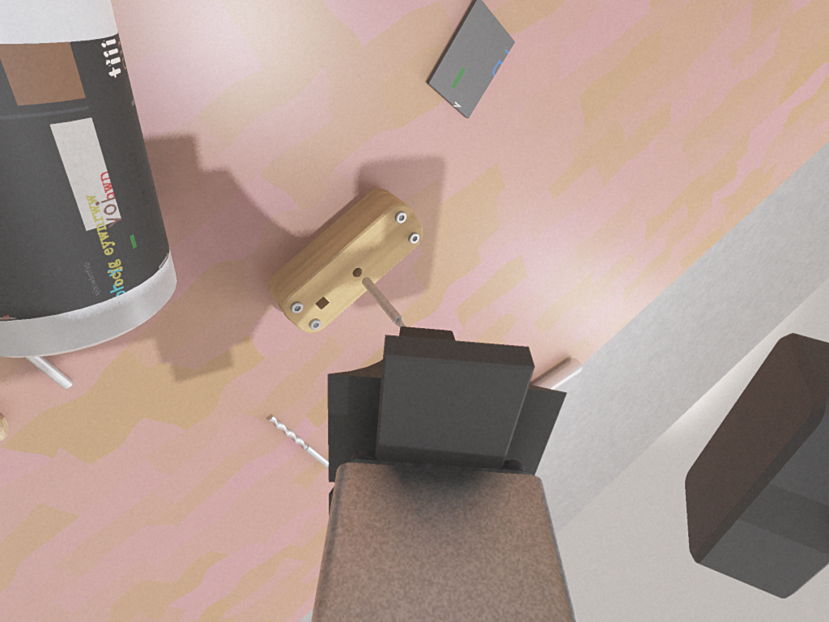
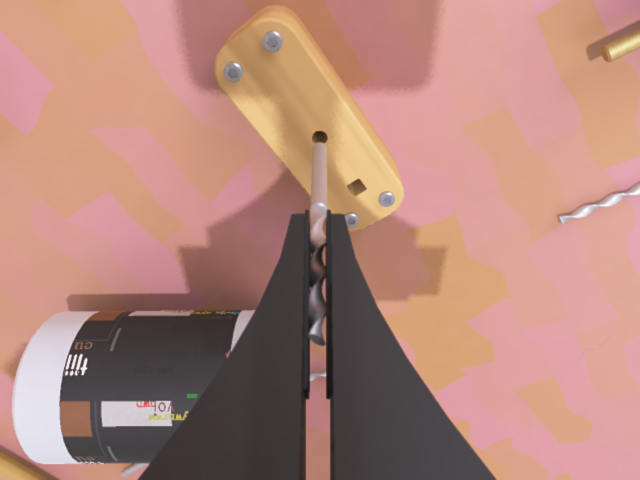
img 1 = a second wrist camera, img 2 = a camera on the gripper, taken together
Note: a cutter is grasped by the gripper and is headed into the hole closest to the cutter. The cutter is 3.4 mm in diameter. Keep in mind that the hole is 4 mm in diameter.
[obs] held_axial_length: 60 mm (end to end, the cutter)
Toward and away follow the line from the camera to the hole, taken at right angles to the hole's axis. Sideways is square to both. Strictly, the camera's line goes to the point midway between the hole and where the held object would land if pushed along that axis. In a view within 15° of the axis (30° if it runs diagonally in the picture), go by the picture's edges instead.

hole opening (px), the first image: [357, 272]
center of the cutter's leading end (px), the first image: [365, 280]
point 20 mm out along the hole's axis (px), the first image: [382, 299]
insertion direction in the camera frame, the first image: [-0.52, -0.52, 0.67]
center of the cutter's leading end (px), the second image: [319, 147]
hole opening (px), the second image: [319, 138]
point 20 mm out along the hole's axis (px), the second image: [319, 174]
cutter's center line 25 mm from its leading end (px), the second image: [318, 205]
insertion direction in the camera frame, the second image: [0.00, -0.57, 0.82]
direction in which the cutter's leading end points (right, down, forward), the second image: [0.01, -0.62, 0.79]
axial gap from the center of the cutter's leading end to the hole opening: 6.4 mm
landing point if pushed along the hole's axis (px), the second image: [319, 137]
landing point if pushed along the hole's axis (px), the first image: [358, 272]
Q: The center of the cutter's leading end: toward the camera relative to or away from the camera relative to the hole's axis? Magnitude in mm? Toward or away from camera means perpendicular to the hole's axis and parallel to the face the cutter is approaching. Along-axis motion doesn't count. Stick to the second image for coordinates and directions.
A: 0.2 mm toward
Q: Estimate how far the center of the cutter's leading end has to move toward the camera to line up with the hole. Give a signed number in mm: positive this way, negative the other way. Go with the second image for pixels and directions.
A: -0.2
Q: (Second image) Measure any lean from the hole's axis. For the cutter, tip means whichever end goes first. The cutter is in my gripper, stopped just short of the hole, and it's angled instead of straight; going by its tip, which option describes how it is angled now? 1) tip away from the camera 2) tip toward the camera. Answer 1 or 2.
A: 2
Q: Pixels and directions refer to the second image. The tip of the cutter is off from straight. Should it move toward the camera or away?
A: away
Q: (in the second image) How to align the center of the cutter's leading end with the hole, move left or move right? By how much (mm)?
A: 0.0 mm
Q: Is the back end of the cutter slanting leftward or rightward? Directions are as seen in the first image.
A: It slants leftward.
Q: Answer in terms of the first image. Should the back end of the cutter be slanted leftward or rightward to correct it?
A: It should be slanted rightward.
